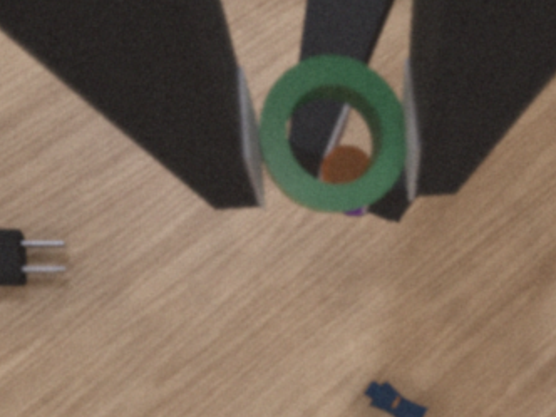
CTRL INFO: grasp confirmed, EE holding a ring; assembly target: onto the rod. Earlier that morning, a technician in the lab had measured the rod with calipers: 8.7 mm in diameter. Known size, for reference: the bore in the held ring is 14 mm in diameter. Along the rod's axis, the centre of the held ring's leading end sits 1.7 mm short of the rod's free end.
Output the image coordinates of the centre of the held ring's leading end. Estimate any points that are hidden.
(328,144)

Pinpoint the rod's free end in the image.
(347,171)

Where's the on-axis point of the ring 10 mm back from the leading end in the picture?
(334,136)

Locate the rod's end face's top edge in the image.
(347,151)

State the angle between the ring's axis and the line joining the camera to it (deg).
9 deg

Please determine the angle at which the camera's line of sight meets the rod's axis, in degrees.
4 deg

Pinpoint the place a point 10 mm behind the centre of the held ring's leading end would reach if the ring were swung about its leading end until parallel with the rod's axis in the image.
(324,137)

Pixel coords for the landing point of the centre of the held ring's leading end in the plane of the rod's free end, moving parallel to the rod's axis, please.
(328,145)

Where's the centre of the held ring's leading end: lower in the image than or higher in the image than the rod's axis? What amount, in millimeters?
Higher, 4.1 mm

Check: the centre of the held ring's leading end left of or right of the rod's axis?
Left

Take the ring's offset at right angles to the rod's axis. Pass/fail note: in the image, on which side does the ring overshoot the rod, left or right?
Left

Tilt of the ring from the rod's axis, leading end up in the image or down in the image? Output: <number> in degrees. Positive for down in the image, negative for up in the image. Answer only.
1

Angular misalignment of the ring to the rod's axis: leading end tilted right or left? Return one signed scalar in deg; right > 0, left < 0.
-8
